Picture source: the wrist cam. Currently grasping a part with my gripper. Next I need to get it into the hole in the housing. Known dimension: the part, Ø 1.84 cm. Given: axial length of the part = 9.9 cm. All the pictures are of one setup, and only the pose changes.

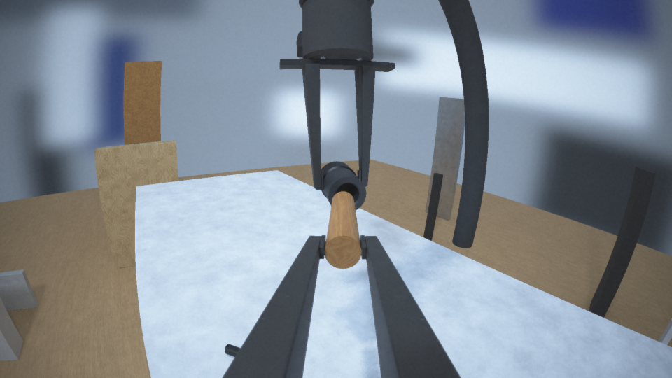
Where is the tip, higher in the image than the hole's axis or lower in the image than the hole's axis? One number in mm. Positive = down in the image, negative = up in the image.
0.1
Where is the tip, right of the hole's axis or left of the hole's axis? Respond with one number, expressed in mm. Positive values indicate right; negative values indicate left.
-7.6
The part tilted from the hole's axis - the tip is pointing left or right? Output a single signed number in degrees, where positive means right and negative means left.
14
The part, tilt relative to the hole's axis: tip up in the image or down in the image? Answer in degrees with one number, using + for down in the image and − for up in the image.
8
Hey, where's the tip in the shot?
(343, 202)
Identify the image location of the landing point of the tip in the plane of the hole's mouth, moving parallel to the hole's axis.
(339, 196)

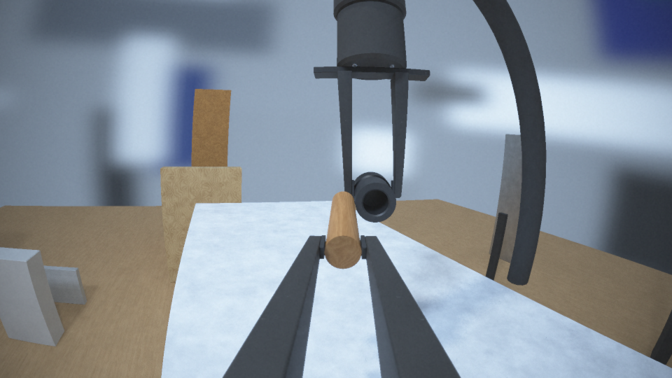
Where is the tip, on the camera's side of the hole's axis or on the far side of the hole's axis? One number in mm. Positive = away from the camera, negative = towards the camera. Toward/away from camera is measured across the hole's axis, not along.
-6.7
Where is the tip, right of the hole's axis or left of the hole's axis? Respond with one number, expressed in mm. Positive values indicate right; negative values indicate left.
-26.5
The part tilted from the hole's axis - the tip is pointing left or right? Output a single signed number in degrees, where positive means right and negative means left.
0
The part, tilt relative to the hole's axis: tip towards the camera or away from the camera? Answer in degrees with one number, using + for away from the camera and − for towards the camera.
0
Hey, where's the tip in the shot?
(343, 202)
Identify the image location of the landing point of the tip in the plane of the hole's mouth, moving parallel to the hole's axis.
(343, 202)

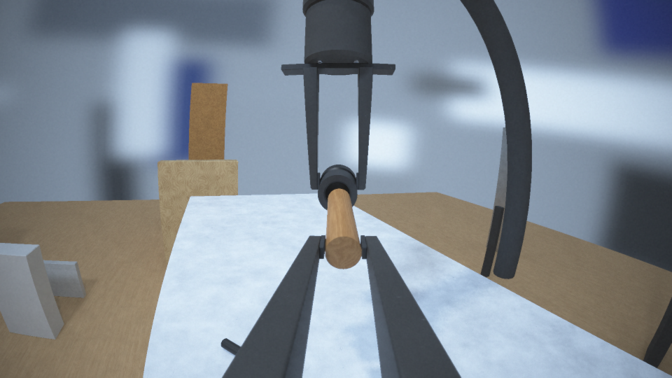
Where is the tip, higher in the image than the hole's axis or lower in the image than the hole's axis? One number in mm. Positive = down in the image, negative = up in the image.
1.4
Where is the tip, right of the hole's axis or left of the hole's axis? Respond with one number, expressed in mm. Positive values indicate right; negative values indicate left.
1.5
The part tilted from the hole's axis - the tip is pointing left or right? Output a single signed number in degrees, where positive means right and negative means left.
-2
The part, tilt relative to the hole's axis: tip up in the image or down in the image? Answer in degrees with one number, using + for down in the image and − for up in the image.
0
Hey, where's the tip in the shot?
(339, 199)
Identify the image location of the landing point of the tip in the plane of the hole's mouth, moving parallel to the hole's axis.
(339, 196)

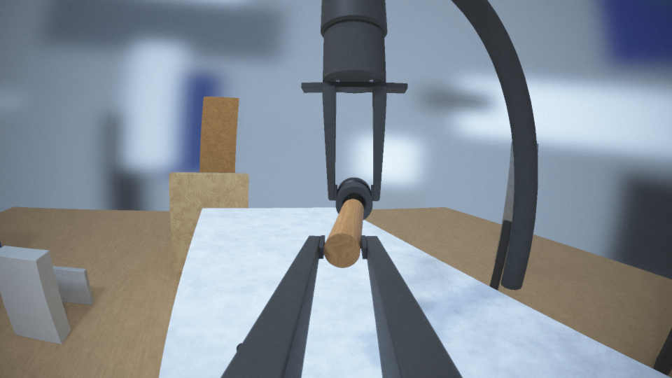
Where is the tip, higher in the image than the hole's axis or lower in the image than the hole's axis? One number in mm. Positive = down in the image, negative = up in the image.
-2.2
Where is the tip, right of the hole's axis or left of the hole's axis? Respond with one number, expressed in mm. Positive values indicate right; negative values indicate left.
-1.3
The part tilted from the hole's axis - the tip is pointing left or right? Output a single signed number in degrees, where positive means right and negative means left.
3
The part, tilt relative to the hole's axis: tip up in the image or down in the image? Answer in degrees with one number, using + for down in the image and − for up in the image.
3
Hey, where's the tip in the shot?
(352, 210)
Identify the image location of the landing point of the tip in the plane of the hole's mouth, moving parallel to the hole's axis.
(352, 202)

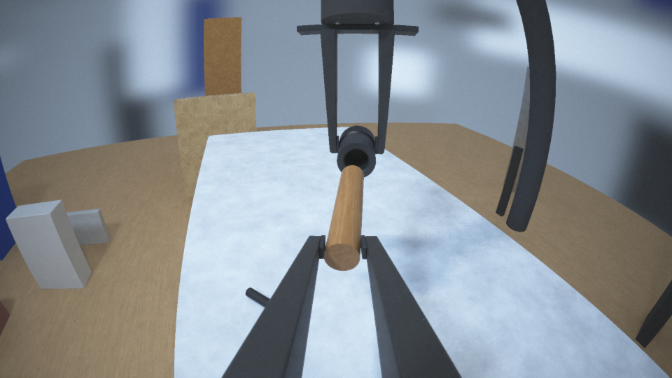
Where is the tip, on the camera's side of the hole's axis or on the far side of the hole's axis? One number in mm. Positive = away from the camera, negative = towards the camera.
2.5
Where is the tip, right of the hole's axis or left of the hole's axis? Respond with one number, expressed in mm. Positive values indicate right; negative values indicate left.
-2.4
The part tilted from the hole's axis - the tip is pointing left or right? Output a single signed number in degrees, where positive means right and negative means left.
1
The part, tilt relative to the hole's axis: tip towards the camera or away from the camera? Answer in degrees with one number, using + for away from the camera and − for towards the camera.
1
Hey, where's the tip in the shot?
(352, 175)
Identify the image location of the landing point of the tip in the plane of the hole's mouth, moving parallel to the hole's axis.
(353, 163)

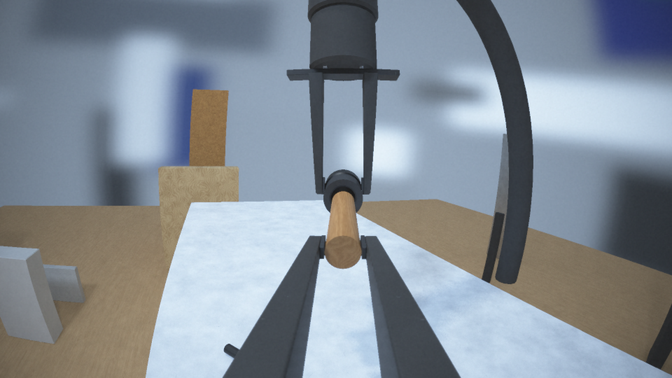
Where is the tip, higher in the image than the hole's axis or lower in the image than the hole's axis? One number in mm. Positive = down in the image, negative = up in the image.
0.0
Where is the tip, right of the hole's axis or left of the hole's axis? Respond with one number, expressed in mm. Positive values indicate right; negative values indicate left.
0.0
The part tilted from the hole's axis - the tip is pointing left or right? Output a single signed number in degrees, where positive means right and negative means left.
0
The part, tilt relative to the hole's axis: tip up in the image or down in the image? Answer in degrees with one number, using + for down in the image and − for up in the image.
0
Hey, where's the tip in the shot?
(343, 202)
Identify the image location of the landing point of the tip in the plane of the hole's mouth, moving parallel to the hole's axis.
(343, 198)

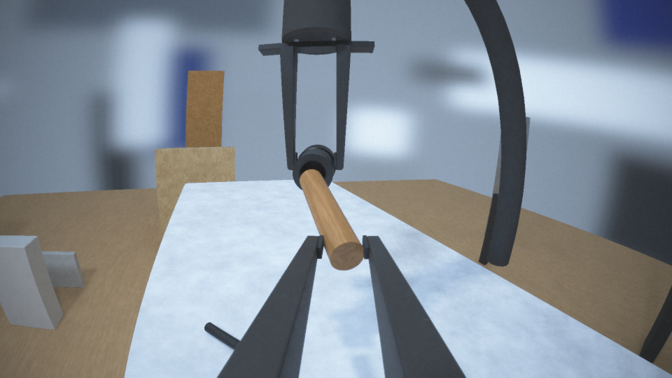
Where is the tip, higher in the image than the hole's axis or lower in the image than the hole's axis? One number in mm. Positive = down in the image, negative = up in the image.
1.9
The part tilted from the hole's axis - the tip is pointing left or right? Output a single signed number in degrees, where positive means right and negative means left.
-16
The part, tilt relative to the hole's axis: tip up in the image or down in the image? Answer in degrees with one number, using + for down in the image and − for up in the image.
-9
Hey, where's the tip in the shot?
(311, 180)
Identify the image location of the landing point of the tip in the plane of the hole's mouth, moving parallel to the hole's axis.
(312, 176)

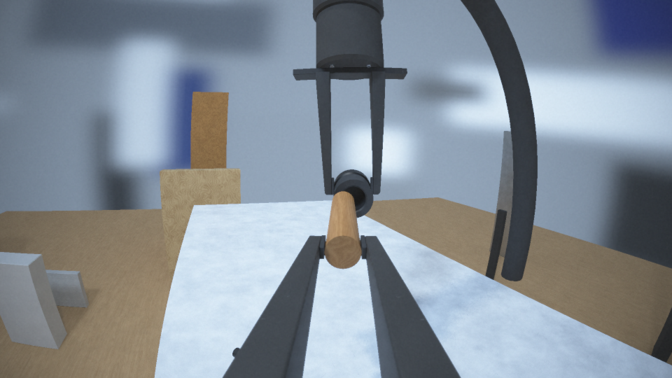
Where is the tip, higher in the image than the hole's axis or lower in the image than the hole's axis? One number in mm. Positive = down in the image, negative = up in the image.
0.5
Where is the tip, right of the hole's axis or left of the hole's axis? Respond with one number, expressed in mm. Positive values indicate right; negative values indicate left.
-8.8
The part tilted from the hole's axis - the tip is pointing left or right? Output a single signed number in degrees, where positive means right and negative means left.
0
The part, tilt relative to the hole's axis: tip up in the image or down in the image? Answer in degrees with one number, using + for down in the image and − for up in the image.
0
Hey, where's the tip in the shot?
(343, 202)
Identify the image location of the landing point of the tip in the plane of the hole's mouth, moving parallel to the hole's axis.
(343, 199)
